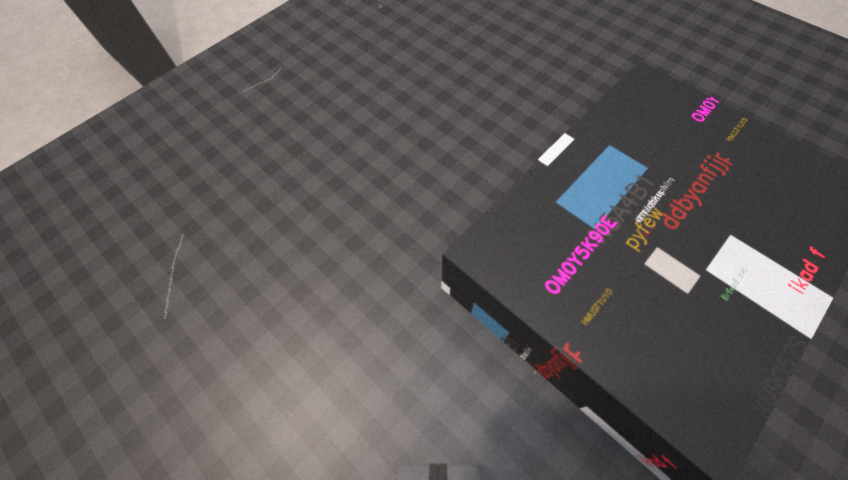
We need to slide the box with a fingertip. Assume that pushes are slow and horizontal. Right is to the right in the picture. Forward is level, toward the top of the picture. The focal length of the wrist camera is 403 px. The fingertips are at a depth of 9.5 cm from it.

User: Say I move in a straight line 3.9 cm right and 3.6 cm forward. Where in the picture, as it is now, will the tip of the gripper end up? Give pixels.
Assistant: (577, 319)

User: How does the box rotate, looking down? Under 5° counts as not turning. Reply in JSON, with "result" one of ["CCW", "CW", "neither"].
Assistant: {"result": "neither"}
